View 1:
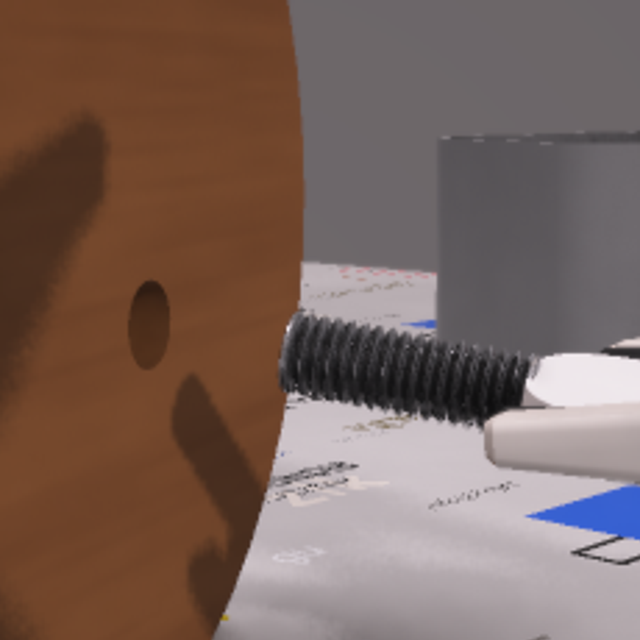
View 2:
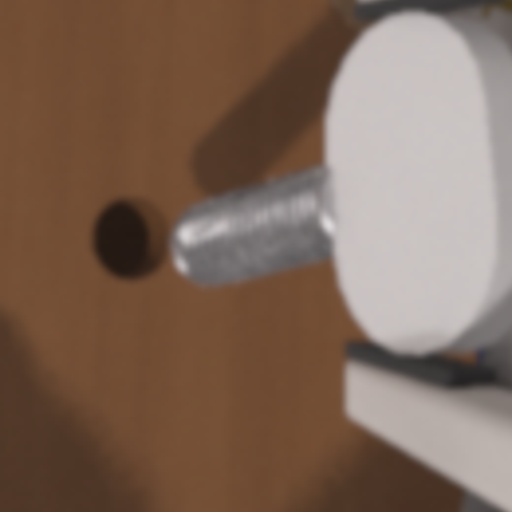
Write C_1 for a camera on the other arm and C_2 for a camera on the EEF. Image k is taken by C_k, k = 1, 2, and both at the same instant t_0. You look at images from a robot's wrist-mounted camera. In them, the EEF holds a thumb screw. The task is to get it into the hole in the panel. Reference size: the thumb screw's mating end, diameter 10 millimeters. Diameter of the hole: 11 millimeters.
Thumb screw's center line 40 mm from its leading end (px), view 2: (435, 181)
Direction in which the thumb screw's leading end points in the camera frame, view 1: [-0.94, -0.19, 0.27]
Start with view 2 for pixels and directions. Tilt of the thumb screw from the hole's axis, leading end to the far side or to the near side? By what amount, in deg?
Near side, 10°
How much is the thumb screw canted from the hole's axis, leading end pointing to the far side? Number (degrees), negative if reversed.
-10
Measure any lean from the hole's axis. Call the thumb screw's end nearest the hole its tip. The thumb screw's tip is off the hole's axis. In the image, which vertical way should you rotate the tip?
Up
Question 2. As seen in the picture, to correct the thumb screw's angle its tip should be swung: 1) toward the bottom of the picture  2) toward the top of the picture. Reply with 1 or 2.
2
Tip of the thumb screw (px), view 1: (288, 351)
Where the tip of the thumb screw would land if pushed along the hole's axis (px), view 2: (146, 247)
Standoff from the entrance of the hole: 18.8 mm
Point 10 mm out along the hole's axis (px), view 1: (224, 328)
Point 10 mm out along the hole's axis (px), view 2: (161, 237)
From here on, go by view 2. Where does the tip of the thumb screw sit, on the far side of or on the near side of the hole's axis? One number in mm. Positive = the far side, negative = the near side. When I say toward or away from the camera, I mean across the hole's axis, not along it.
1.9
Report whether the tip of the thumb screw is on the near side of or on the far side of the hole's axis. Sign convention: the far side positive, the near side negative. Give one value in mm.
1.9
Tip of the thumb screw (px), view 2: (204, 245)
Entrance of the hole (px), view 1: (149, 325)
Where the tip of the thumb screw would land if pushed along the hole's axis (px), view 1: (146, 343)
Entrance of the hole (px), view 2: (131, 238)
